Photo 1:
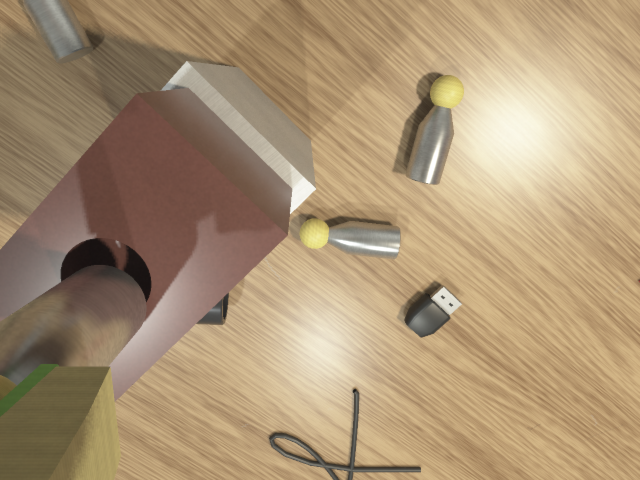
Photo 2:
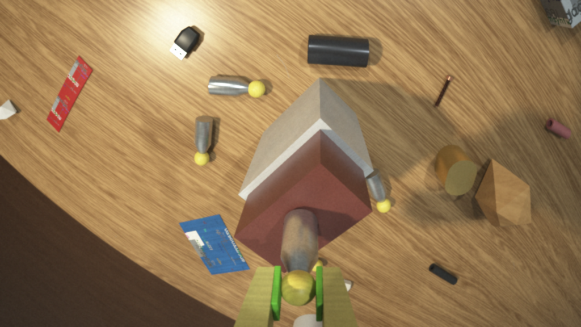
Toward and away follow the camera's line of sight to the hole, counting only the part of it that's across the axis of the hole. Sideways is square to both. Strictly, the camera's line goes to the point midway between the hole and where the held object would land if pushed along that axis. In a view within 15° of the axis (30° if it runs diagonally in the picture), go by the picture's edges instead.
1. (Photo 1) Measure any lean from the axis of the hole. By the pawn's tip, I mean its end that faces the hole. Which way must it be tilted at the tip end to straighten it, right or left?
left
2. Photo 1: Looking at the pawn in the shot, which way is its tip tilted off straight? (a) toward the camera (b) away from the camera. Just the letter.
b
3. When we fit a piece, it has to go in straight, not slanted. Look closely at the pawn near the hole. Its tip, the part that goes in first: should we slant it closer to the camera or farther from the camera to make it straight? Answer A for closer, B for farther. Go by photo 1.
A
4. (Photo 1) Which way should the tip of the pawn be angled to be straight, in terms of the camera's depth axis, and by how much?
Toward the camera, 2°
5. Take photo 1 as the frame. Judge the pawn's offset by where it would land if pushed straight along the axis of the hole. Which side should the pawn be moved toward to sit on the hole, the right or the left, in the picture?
left
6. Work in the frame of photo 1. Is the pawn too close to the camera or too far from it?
Too far
